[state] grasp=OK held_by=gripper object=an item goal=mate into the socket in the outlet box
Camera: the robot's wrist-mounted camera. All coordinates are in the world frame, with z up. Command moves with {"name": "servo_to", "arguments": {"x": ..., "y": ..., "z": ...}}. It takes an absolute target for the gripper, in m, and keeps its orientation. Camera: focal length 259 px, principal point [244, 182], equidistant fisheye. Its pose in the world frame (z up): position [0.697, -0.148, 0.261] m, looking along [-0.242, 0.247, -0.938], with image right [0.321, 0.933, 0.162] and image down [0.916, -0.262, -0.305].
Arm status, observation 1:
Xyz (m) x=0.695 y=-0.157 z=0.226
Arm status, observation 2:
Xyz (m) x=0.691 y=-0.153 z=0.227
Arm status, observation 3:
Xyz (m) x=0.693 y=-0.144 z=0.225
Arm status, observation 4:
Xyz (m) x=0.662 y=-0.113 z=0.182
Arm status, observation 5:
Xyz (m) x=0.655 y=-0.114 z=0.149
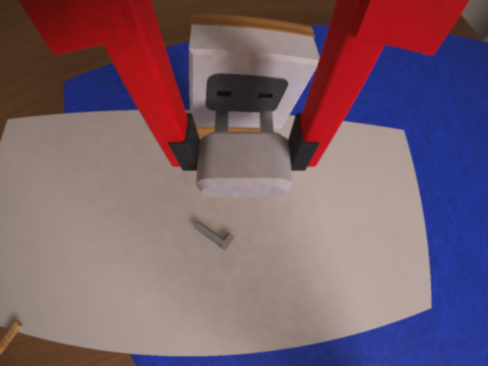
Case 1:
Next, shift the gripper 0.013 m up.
{"name": "servo_to", "arguments": {"x": 0.655, "y": -0.114, "z": 0.162}}
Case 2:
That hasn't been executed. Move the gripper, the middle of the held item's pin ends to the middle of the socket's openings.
{"name": "servo_to", "arguments": {"x": 0.645, "y": -0.110, "z": 0.149}}
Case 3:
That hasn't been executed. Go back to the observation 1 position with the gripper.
{"name": "servo_to", "arguments": {"x": 0.695, "y": -0.157, "z": 0.226}}
